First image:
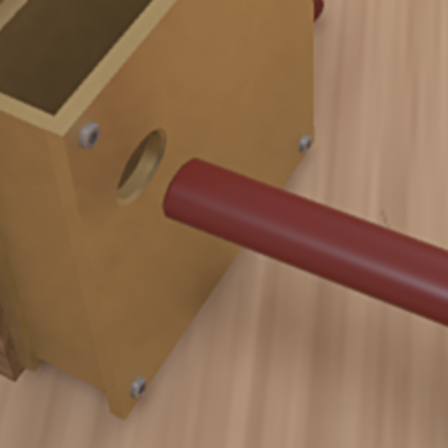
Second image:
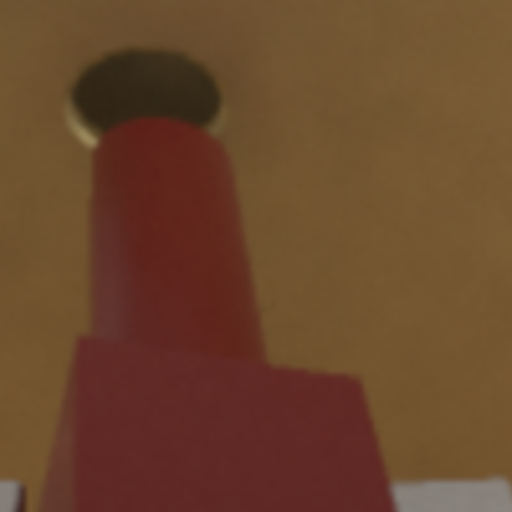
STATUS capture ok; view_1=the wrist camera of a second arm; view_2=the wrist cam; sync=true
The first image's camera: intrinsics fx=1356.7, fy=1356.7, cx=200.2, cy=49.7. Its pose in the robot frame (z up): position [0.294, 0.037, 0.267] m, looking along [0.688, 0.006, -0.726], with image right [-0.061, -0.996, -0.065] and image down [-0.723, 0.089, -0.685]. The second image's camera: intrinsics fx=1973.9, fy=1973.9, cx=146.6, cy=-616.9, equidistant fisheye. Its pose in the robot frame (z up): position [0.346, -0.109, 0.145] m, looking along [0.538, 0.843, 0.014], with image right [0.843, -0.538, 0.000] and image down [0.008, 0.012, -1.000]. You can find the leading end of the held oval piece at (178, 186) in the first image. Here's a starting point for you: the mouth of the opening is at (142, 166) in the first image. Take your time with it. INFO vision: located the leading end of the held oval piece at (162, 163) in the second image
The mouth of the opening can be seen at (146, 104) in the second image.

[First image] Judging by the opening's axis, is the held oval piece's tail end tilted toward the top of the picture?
yes
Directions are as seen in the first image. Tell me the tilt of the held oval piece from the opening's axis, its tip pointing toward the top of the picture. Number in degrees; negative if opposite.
-3
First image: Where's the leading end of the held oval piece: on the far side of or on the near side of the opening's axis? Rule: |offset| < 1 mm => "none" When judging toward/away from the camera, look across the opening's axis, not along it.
far side
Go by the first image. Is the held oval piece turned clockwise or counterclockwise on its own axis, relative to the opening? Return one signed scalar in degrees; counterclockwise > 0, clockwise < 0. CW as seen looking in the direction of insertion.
-11
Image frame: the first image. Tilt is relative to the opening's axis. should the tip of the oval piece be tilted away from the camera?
yes
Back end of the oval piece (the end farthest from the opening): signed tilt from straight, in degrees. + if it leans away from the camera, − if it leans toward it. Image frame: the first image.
2°
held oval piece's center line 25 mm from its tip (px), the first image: (303, 233)
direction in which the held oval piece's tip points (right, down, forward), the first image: [-0.88, -0.30, 0.36]
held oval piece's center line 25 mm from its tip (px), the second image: (171, 267)
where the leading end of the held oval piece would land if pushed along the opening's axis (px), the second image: (163, 140)
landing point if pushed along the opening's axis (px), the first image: (149, 173)
